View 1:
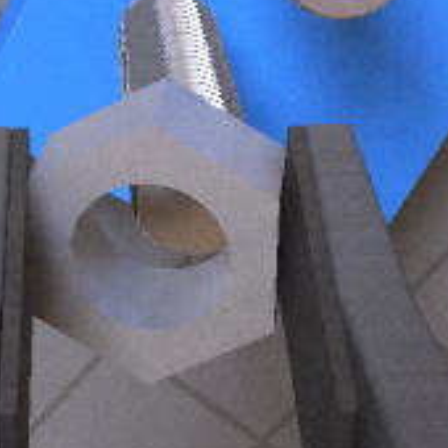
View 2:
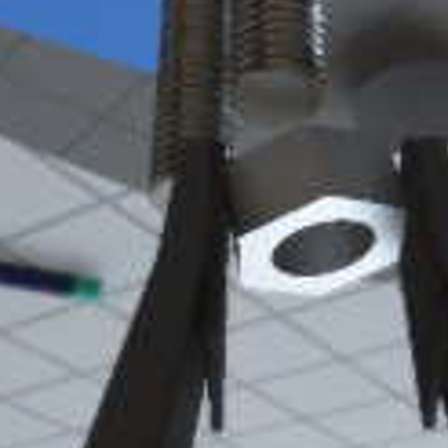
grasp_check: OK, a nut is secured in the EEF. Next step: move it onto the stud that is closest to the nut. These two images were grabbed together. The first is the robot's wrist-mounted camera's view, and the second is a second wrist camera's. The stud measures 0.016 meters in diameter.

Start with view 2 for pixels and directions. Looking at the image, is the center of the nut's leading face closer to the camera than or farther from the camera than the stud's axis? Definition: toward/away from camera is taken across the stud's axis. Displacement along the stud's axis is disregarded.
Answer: Farther
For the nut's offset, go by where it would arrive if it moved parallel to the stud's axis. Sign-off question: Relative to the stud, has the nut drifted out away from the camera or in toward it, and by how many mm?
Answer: Out away from the camera, 5.0 mm
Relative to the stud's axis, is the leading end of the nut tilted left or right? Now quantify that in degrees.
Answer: Left, 10.5°
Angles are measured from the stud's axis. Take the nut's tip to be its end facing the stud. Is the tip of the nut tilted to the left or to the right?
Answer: The tip is tilted to the left.
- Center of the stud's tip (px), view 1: [197, 199]
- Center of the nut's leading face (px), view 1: [166, 202]
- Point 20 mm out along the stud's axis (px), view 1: [211, 278]
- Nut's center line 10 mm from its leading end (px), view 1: [154, 242]
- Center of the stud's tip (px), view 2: [277, 101]
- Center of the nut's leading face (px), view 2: [304, 176]
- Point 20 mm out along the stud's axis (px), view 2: [278, 207]
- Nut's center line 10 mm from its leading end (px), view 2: [318, 229]
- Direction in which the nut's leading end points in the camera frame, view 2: [-0.19, -0.78, 0.60]
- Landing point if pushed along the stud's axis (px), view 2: [302, 119]
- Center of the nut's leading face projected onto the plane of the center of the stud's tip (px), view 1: [161, 162]
